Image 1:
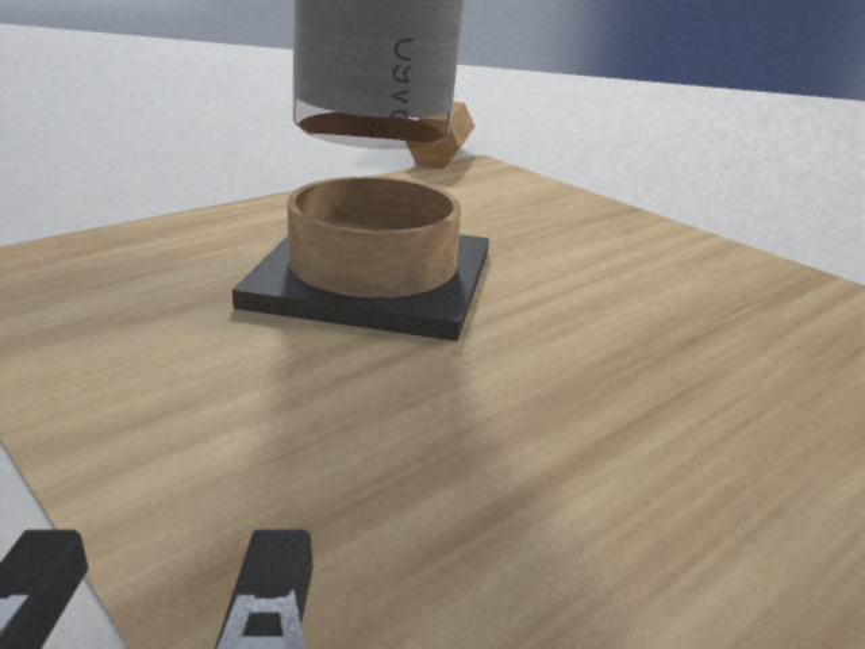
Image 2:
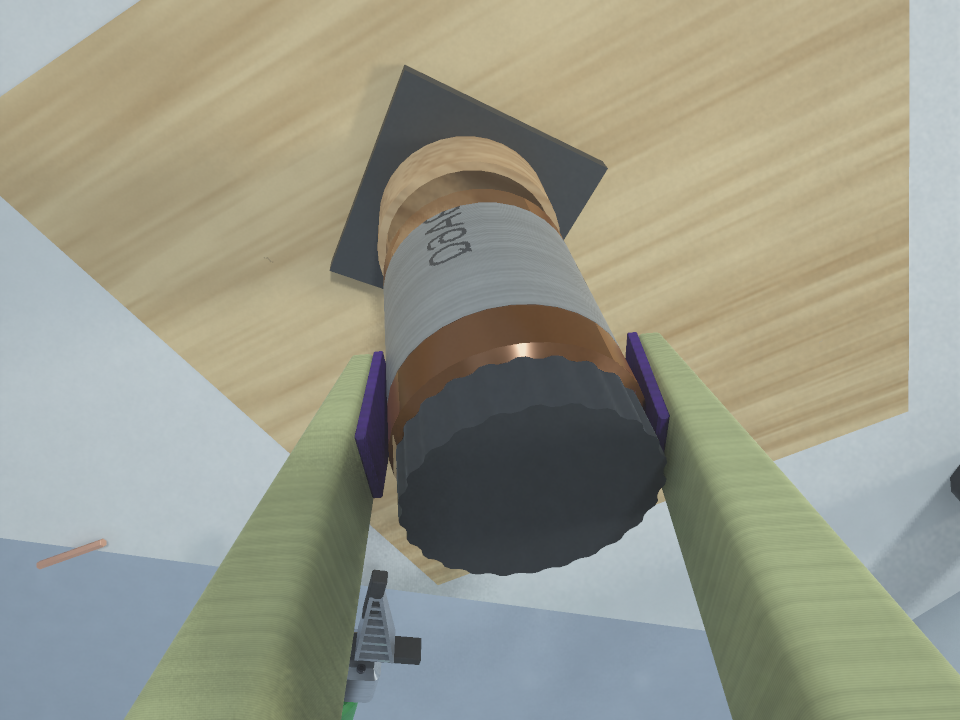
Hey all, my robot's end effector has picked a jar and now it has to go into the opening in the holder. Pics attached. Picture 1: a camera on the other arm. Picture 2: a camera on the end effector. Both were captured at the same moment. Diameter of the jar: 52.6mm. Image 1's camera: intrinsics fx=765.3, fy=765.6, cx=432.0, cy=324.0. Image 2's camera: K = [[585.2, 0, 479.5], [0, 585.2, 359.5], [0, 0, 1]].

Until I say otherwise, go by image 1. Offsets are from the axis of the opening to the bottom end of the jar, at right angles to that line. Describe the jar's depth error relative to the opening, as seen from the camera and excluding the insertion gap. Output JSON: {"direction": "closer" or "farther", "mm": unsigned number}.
{"direction": "farther", "mm": 5.8}
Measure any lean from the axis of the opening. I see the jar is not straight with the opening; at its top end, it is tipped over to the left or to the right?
It is tipped to the right.
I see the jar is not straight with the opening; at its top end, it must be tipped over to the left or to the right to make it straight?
It must be tipped to the left.
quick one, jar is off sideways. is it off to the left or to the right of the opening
to the left
